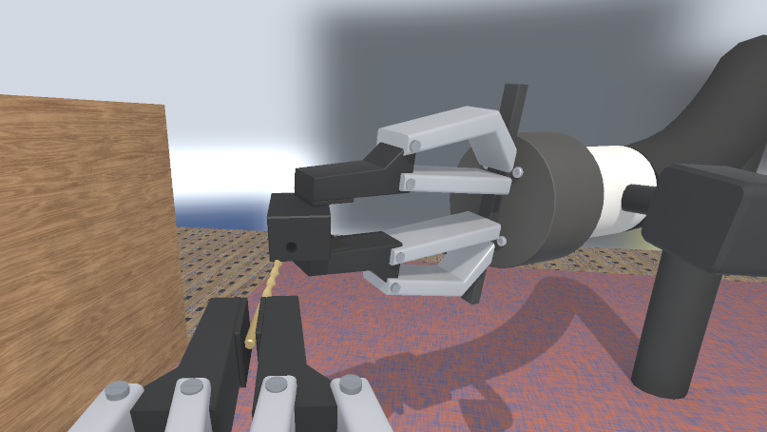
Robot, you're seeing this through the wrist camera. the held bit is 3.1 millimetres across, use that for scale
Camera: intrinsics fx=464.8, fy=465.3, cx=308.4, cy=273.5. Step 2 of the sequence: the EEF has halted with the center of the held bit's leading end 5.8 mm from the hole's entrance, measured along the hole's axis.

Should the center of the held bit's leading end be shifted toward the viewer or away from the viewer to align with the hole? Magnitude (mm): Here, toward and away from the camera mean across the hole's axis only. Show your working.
Leading end at [278, 262], hole at [291, 247]
Gap along the axis ≈ 5.8 mm
Pushed straight in, it lands at [279, 256]
Its miss has a component of 9.5 px away from the viewer
Scale that way ≈ 2.43 px/mm
Offset = 9.5 / 2.43 = 3.9 mm
=> toward, 3.9 mm
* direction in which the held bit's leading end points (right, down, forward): [0.10, -0.45, 0.89]
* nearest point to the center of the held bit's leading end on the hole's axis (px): [291, 253]
